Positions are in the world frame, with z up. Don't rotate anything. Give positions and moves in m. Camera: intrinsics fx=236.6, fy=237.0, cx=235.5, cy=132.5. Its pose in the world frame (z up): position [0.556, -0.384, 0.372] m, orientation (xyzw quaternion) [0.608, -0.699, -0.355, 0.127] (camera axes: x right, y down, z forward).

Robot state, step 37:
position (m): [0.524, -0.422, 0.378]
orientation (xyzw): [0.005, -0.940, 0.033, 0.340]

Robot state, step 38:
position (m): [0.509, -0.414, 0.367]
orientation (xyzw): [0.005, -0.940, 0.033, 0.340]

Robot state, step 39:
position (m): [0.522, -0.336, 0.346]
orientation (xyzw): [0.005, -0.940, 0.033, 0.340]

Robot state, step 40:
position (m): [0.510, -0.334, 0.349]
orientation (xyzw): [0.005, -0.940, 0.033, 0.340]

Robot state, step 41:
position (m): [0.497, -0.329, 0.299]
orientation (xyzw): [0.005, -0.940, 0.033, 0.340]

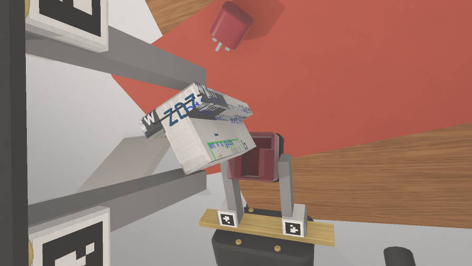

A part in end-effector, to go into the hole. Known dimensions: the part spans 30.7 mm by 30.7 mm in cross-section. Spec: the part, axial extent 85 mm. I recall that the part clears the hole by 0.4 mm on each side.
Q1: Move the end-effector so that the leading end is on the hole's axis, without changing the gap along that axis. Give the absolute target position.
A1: [0.486, -0.335, 0.312]
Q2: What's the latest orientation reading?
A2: [0.005, -0.940, 0.033, 0.340]
